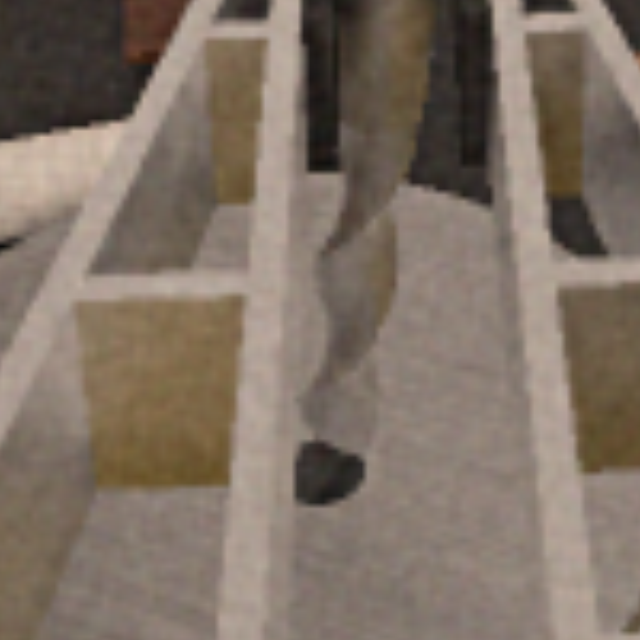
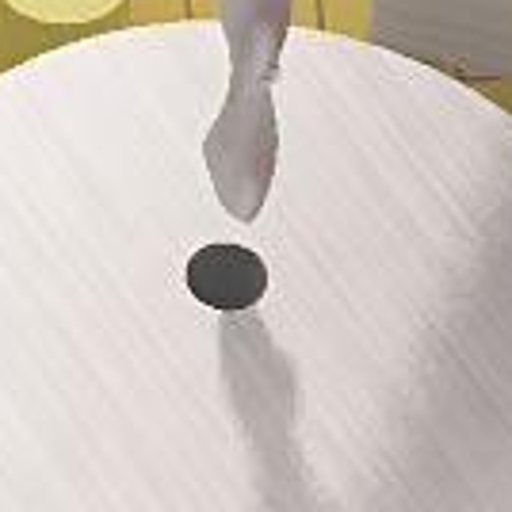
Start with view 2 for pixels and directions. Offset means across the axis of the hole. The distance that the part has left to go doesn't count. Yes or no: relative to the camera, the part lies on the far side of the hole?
Yes
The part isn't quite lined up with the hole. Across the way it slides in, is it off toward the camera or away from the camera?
away
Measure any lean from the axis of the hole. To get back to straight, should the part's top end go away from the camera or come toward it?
Toward
